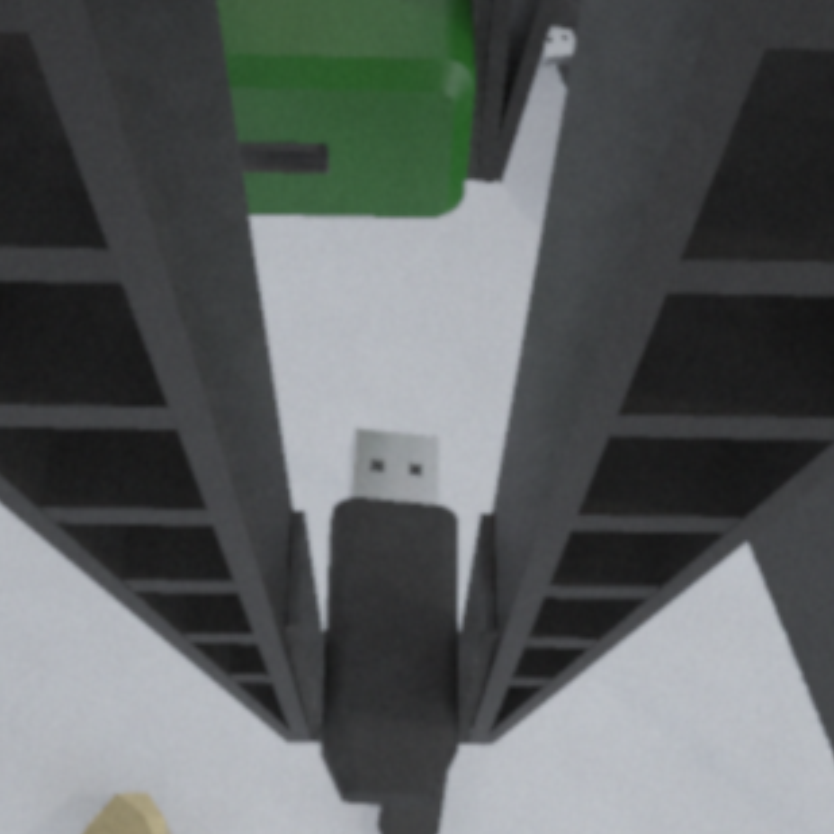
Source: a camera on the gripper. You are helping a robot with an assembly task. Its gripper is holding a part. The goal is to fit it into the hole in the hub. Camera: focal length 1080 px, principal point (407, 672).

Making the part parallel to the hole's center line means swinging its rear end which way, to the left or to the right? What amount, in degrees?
0 degrees

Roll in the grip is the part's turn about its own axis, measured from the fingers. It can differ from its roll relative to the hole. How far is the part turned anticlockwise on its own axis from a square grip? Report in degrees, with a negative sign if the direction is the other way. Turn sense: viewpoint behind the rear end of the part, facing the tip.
-9

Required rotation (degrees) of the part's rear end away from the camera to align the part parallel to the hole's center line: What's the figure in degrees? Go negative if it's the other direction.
1

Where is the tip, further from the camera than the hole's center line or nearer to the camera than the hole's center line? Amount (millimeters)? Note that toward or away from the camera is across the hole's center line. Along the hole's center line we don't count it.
26.5 mm further

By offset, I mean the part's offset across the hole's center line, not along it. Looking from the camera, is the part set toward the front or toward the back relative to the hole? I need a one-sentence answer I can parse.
It is set toward the back.

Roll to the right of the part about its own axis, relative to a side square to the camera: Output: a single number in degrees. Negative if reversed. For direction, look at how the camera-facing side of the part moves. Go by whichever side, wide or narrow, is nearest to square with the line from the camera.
9

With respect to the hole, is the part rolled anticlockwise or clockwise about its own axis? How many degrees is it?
9 degrees clockwise
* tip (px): (394, 439)
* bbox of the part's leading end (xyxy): [349, 426, 440, 452]
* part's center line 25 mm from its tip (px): (391, 605)
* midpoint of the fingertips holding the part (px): (390, 697)
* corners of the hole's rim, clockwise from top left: (223, 140), (328, 142), (330, 174), (229, 172)
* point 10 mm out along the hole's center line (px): (274, 225)
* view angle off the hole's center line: 46 degrees
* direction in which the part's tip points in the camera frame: [0.01, -0.94, 0.33]
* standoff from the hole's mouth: 22.4 mm
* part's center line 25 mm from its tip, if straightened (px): (392, 606)
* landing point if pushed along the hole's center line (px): (396, 304)
